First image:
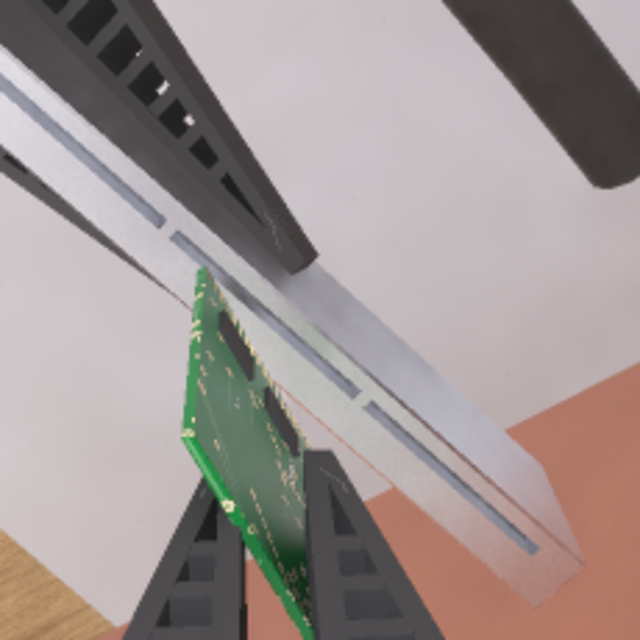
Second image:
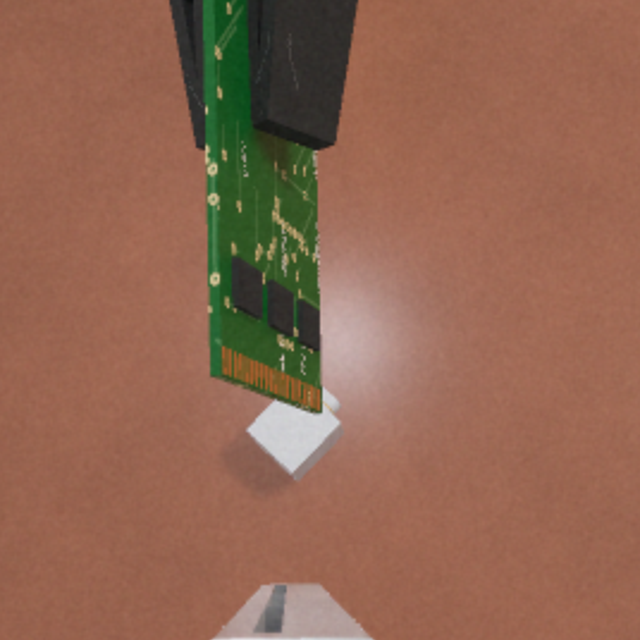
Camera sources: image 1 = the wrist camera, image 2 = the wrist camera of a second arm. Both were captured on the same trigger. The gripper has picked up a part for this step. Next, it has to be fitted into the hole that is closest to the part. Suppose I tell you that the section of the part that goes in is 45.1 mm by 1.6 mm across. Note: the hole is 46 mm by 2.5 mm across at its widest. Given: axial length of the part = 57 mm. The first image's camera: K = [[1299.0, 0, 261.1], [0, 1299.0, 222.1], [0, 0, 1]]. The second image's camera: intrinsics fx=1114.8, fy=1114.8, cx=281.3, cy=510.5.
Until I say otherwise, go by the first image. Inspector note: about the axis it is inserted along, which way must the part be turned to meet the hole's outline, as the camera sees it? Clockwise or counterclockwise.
counterclockwise
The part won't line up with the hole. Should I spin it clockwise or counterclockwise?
Spin it 19° counterclockwise.
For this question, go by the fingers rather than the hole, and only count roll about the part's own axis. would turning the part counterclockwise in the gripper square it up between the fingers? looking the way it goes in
no
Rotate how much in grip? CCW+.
-26°
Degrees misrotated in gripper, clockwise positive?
-26°
